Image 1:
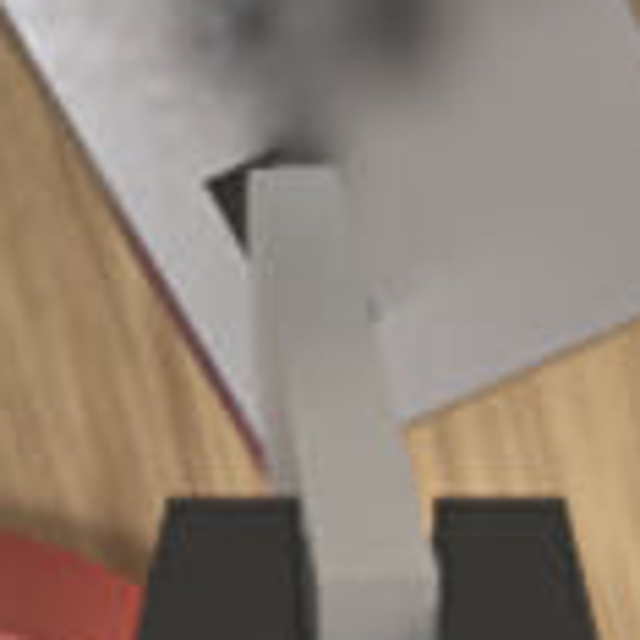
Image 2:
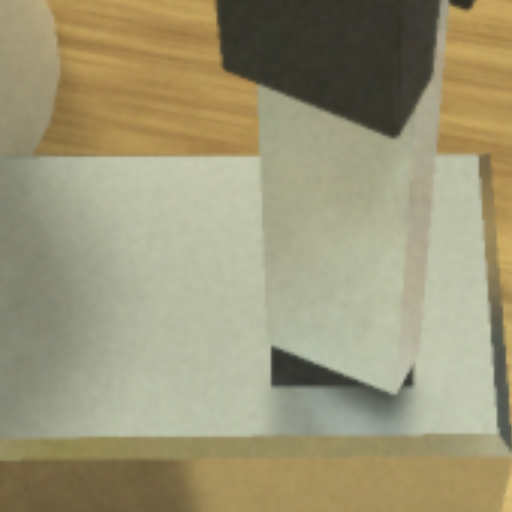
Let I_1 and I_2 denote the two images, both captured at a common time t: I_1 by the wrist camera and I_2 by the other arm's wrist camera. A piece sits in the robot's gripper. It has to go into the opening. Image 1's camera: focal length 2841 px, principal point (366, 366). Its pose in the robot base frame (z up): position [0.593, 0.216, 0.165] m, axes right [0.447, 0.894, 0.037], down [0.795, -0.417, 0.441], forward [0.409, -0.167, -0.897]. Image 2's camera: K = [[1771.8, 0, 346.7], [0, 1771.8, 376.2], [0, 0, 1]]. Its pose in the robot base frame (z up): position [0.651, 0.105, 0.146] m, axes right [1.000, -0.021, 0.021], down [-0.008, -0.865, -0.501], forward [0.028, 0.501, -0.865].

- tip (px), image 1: (292, 267)
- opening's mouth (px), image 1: (291, 250)
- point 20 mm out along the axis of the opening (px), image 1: (296, 401)
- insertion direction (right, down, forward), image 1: [-0.04, -0.44, 0.90]
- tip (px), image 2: (343, 347)
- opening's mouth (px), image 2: (342, 361)
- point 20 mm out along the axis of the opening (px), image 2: (346, 234)
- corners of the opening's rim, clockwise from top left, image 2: (270, 336), (412, 335), (414, 386), (270, 387)
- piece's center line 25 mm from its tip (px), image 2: (347, 161)
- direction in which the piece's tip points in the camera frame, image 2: [-0.01, 0.56, 0.83]
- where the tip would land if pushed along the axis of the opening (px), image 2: (342, 361)
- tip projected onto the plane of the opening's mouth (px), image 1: (291, 251)
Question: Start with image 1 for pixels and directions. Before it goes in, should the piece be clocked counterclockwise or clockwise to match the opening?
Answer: counterclockwise
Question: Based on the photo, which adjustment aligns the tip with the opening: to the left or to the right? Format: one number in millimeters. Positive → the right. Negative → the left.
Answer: 0
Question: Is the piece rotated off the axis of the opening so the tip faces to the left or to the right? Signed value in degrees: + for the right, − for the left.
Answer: -3
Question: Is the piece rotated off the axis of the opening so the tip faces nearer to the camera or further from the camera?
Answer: further
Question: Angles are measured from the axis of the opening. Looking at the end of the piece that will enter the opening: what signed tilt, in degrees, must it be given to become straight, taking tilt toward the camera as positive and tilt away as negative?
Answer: 2°
